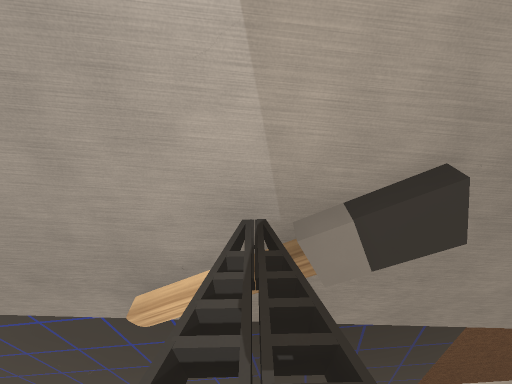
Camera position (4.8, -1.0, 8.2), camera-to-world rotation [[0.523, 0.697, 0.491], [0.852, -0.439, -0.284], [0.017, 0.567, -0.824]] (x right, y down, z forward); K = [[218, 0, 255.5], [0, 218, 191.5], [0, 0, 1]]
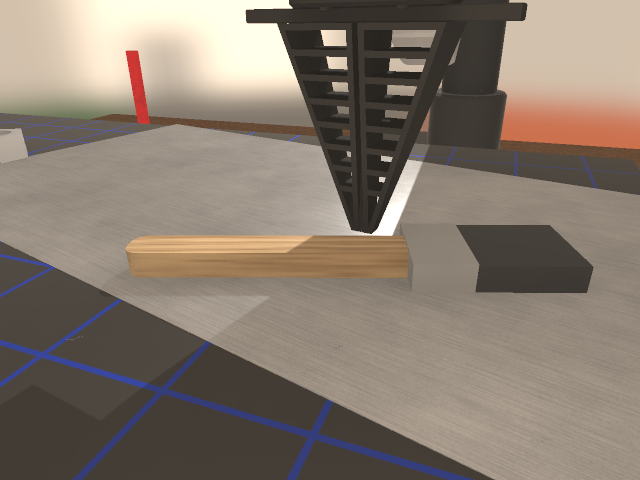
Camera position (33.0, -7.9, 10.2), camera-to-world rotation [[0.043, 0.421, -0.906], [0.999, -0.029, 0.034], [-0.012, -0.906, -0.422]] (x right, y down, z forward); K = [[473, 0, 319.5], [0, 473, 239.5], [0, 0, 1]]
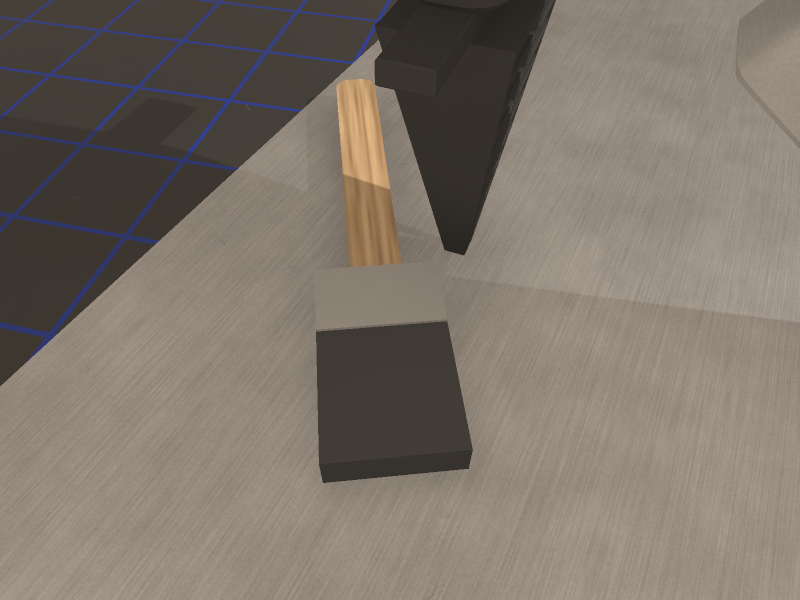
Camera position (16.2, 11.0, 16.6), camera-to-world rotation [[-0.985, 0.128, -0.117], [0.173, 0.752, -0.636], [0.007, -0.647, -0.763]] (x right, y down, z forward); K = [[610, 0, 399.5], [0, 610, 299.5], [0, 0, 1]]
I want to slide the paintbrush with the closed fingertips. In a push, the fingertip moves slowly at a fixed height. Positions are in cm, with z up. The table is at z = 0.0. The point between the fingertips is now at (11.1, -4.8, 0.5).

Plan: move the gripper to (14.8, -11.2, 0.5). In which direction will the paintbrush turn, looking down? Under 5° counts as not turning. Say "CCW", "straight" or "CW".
CCW

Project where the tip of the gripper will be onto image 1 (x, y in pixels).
(199, 300)

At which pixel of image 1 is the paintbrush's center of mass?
(296, 260)

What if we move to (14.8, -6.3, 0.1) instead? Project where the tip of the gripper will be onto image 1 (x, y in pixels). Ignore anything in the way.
(264, 269)

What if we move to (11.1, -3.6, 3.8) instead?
(283, 279)

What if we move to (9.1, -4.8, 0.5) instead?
(230, 197)
